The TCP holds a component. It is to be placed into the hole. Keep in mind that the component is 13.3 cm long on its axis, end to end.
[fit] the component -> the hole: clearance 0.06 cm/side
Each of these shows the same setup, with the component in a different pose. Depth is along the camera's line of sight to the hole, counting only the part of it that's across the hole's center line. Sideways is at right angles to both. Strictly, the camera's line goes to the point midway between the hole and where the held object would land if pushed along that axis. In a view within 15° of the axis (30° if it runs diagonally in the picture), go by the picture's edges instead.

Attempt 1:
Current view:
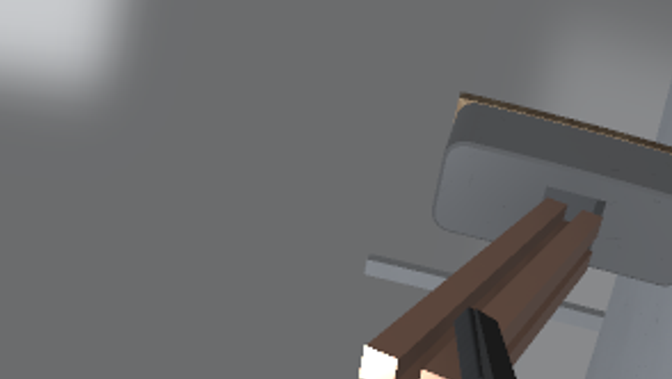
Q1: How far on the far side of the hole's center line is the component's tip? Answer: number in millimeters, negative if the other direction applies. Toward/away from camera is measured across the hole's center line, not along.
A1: 1.8

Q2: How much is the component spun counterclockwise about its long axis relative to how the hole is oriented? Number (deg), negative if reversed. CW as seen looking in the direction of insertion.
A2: 1

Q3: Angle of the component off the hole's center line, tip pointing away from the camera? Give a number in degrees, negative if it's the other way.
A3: 12

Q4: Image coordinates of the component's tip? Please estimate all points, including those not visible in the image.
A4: (567, 234)

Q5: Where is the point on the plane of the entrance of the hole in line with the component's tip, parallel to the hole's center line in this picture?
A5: (567, 225)

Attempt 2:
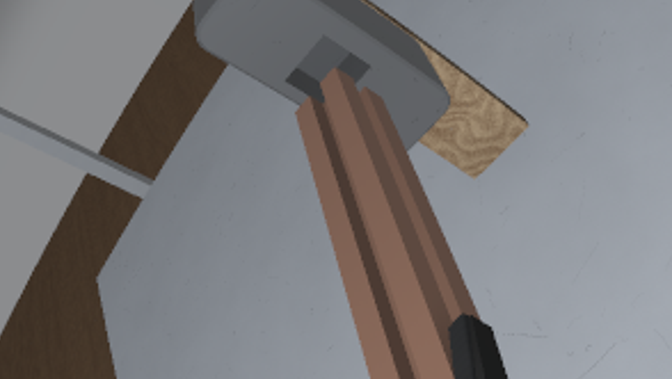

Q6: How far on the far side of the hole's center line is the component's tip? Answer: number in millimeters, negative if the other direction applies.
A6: 0.4

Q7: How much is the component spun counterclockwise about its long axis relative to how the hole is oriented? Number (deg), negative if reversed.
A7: 0

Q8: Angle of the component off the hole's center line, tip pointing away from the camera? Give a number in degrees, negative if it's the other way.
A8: 0

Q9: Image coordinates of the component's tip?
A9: (338, 104)

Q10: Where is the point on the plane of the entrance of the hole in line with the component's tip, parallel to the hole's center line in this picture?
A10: (327, 74)

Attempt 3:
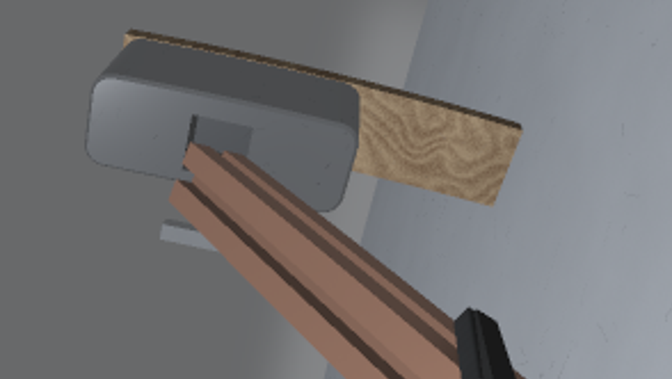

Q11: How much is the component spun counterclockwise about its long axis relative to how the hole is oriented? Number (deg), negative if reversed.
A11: -13

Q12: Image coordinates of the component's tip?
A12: (206, 177)

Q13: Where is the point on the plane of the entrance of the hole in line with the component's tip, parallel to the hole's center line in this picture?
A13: (217, 148)

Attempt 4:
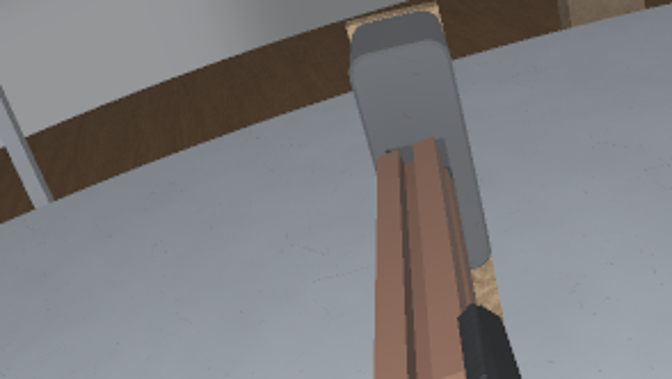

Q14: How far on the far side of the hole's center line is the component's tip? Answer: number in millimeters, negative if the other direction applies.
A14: -6.7

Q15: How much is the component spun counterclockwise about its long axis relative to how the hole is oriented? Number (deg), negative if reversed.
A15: 9

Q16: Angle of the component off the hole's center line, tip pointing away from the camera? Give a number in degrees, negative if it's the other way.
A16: 3

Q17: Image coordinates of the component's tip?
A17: (416, 172)

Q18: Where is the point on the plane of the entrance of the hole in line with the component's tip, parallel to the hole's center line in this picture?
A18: (414, 153)

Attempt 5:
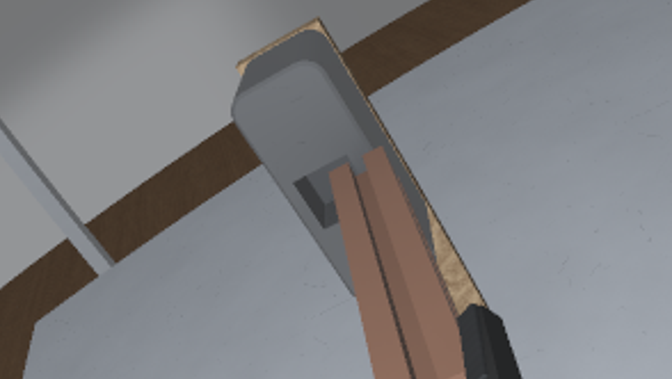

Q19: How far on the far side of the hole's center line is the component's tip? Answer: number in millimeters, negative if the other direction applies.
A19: -4.9

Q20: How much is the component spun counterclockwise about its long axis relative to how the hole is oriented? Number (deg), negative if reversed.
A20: -3

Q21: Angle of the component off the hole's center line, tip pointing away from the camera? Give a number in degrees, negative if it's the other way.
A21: 4

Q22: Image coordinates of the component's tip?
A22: (368, 183)

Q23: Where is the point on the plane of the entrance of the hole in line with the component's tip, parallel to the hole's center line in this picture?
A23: (367, 179)
